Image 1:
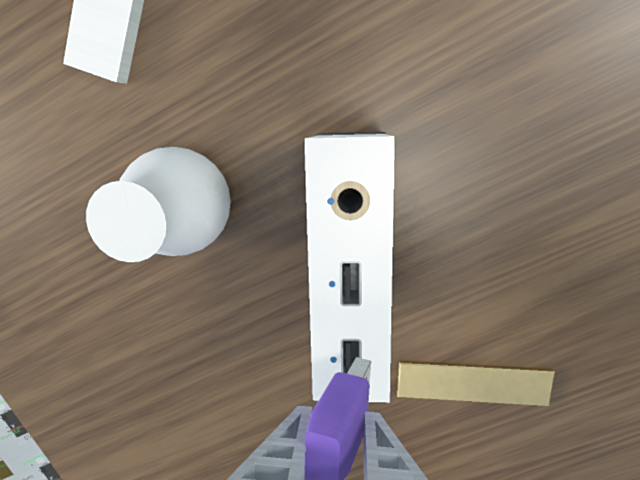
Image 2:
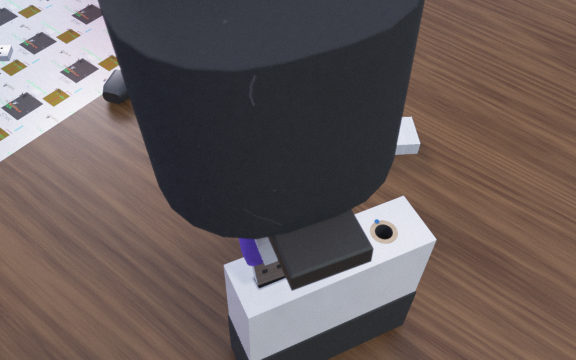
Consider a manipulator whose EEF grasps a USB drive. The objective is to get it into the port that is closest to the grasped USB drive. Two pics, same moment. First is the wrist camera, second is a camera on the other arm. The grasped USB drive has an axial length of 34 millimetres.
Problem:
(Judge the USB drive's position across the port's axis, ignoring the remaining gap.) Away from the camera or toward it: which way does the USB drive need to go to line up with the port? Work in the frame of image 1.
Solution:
toward

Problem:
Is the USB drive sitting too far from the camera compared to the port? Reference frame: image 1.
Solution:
Yes

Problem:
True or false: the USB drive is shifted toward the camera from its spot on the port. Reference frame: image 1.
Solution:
False

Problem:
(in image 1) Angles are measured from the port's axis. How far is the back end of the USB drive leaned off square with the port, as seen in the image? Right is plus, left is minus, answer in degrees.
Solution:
-15.5°

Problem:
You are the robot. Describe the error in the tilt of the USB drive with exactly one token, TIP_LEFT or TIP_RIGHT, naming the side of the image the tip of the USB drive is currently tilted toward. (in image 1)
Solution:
TIP_RIGHT

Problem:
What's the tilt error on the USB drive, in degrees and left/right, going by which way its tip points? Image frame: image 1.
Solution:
15.5° right

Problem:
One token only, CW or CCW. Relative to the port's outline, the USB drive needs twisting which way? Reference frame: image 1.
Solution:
CCW

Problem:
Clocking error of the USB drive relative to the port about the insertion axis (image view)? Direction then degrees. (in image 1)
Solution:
CW 3.9 deg

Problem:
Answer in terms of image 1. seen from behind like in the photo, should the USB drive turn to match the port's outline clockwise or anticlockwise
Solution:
anticlockwise

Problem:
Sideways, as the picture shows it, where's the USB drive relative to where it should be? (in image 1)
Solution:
Too far right

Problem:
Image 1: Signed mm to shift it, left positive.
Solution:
3.3 mm
